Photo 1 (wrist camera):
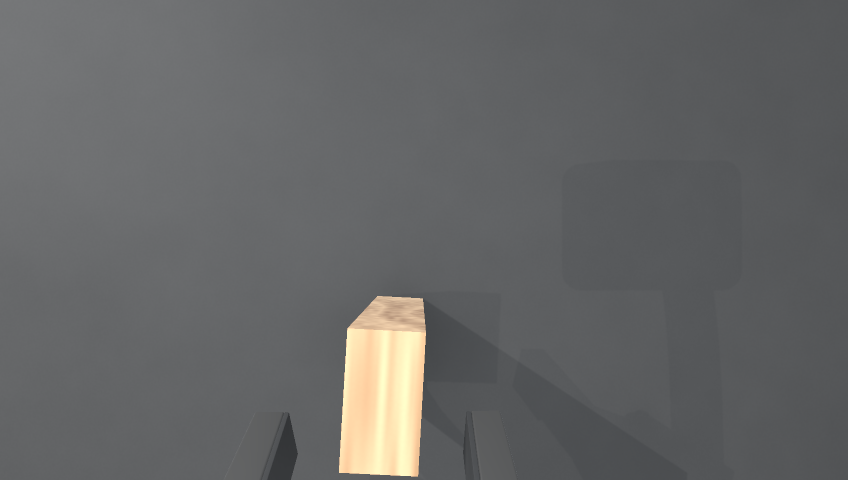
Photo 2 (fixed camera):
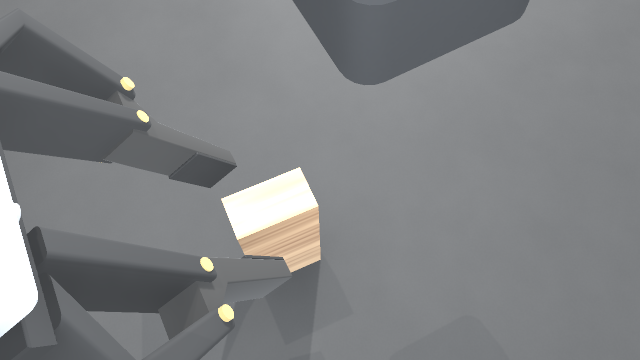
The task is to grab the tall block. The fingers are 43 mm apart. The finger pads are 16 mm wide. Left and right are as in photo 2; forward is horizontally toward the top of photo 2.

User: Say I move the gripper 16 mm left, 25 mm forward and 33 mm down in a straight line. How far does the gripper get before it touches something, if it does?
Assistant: About 18 mm
